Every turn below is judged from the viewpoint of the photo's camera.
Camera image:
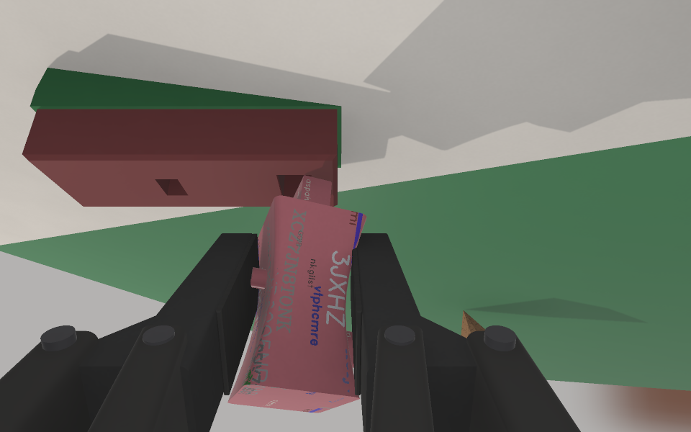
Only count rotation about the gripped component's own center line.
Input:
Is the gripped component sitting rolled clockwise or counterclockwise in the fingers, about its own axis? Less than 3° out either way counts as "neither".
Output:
Clockwise
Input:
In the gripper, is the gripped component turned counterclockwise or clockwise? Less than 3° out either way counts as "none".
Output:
Clockwise
